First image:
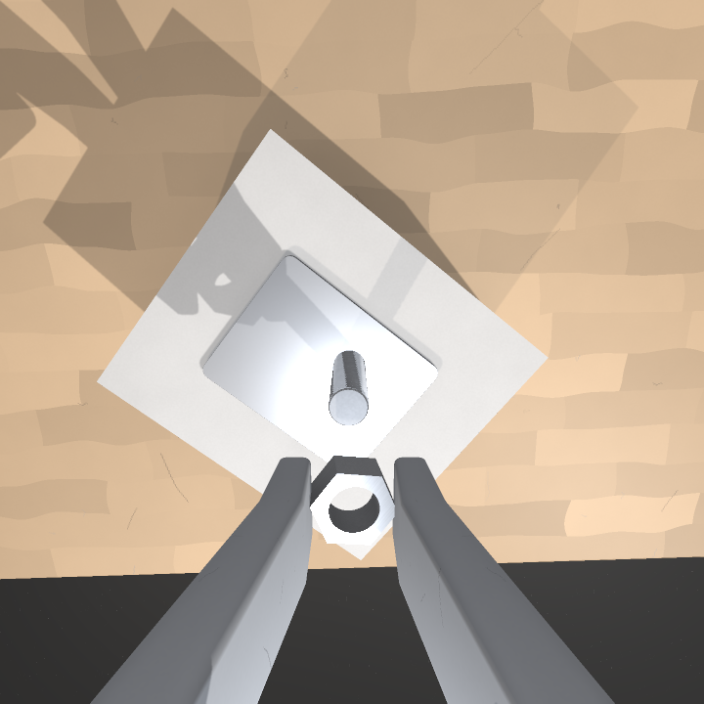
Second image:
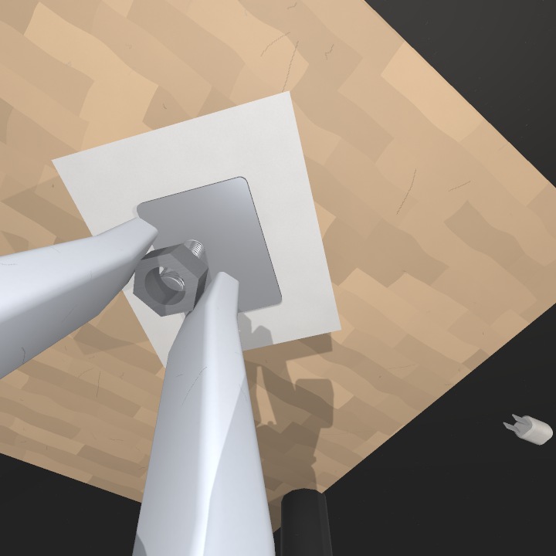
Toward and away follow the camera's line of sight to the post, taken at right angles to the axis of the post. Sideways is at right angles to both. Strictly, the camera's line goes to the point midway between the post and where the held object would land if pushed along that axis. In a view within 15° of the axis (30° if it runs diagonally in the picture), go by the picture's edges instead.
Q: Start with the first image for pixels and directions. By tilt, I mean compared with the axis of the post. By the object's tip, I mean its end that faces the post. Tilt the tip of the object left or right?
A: Right
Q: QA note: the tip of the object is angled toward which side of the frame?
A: Left
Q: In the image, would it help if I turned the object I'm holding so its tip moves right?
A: Yes
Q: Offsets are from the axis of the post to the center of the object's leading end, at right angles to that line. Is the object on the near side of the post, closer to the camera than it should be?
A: No
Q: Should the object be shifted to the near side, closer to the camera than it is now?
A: Yes
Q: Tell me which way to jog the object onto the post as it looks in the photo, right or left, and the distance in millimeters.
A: Left, 0.7 millimeters
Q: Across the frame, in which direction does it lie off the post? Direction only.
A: right
